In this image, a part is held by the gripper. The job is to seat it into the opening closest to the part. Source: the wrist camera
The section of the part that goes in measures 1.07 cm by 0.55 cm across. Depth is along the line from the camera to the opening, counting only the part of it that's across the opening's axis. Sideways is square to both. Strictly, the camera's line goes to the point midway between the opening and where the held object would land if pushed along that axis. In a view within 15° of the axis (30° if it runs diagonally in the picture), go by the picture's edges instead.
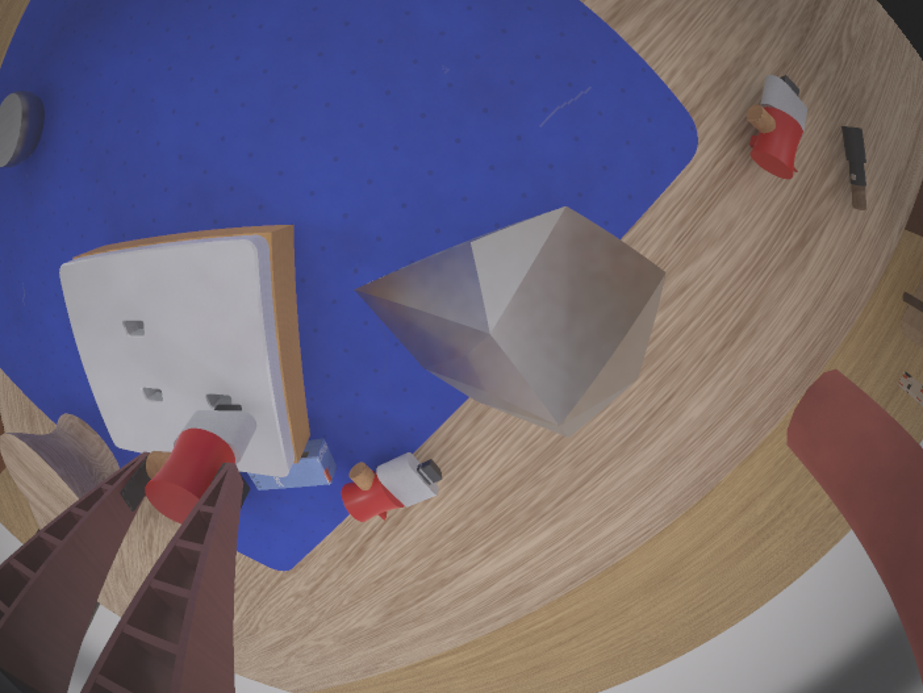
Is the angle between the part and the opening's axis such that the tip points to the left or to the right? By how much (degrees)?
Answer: 3 deg left

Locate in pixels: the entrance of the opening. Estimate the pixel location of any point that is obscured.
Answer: (219, 402)

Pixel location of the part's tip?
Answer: (230, 410)

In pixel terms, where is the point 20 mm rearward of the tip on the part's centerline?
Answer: (209, 445)

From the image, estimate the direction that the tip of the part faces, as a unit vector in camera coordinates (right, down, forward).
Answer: [-0.04, -0.54, 0.84]

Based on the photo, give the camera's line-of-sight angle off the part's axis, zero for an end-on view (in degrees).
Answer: 45

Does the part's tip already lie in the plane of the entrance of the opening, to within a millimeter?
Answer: Yes

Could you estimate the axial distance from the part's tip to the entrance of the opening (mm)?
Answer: 0.4

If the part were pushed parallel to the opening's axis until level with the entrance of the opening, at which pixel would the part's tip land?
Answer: (231, 409)

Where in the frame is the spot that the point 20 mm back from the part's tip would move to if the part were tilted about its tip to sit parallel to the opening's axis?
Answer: (206, 444)
